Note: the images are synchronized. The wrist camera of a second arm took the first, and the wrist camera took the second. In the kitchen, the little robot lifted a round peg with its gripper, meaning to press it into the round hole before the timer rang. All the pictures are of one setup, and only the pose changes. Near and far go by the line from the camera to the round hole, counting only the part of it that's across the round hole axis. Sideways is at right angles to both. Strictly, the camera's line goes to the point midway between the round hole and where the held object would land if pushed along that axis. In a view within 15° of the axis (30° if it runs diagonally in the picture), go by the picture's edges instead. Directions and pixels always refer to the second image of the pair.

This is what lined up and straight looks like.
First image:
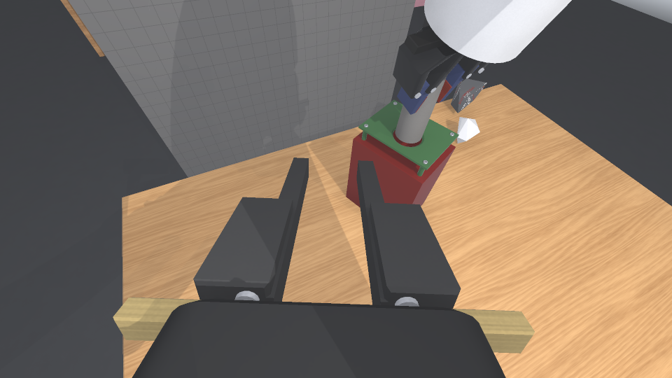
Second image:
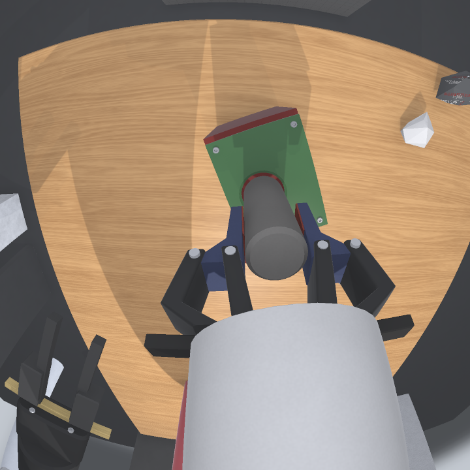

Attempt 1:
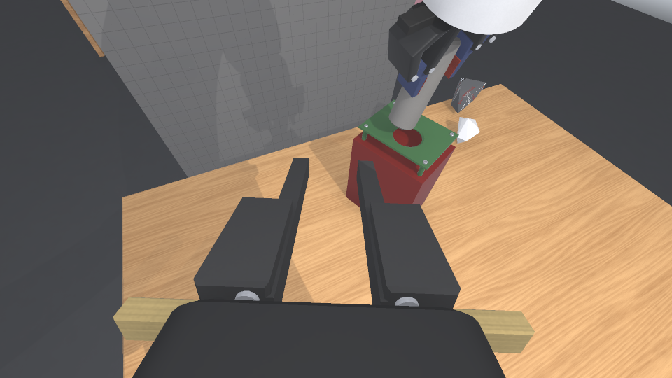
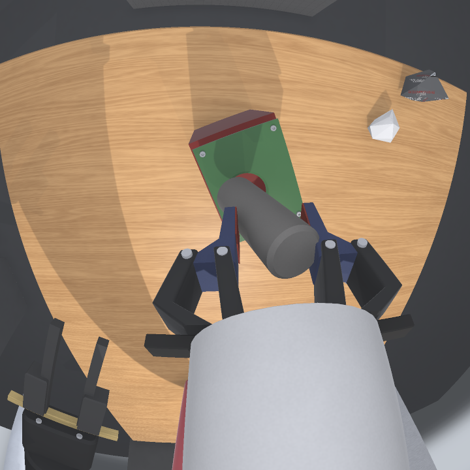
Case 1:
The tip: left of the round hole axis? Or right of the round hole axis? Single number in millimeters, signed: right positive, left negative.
-8.1
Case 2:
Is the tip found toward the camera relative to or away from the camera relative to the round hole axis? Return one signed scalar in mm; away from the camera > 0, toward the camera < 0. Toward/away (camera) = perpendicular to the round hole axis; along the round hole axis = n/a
-7.8
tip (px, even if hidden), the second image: (235, 195)
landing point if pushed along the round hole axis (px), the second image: (232, 187)

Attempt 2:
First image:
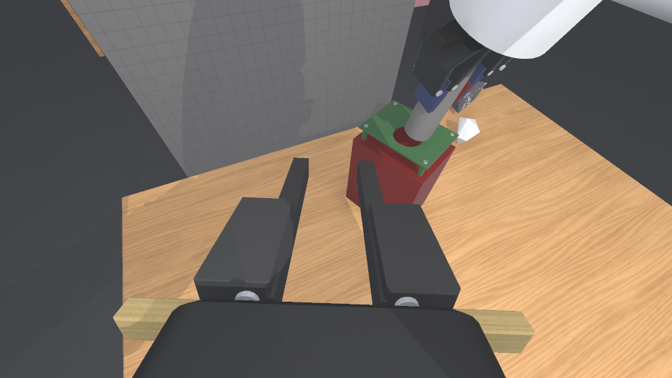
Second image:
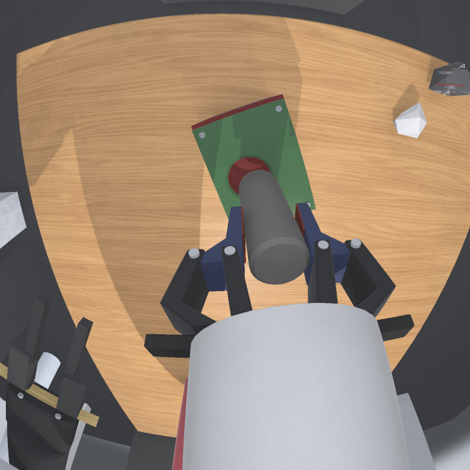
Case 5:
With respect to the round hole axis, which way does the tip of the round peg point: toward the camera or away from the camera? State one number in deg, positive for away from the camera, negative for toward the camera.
-7
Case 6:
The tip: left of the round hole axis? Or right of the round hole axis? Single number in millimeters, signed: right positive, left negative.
4.9
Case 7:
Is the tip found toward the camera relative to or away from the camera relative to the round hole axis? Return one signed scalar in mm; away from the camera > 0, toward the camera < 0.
5.6
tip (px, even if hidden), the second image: (258, 187)
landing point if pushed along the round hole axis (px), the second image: (257, 184)

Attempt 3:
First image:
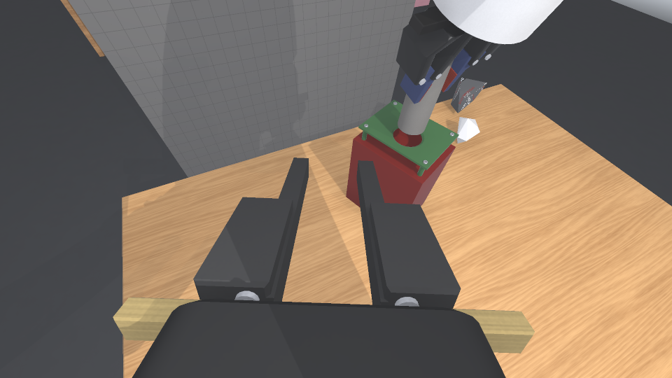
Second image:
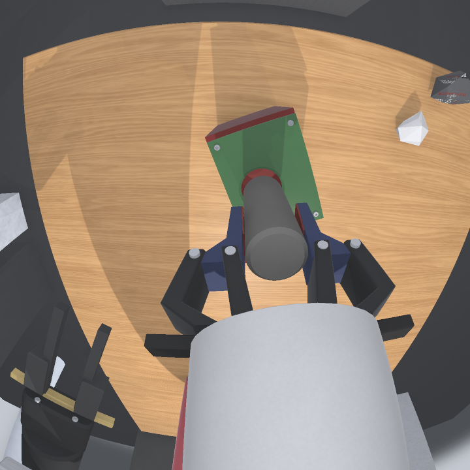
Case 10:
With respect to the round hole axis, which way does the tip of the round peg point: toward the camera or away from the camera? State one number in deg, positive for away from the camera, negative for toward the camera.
0
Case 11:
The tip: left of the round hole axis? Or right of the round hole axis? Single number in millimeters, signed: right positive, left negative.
-0.1
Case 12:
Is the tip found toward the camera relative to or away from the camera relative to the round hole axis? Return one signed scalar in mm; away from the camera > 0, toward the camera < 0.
-0.1
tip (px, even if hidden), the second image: (263, 193)
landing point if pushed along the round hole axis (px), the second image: (261, 188)

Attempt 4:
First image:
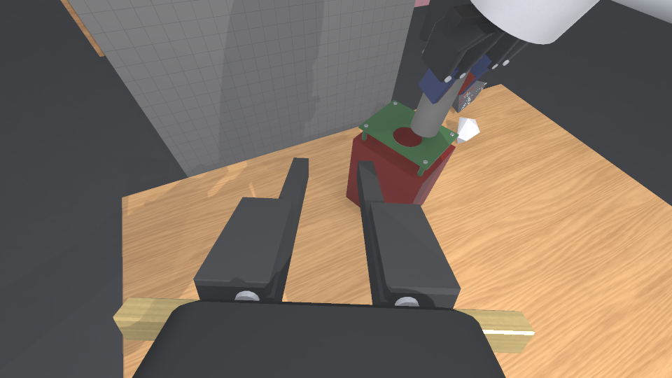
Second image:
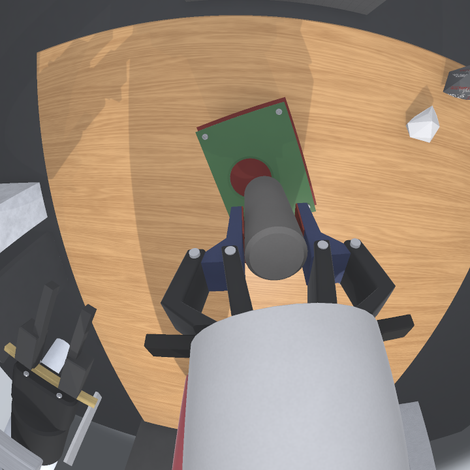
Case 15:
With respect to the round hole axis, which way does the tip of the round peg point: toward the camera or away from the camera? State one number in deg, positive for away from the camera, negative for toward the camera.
1
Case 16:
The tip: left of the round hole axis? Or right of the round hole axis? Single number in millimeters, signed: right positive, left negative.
10.5
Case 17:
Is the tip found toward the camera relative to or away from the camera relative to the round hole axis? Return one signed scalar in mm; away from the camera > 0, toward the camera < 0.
6.6
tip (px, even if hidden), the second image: (264, 194)
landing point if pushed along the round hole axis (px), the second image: (264, 189)
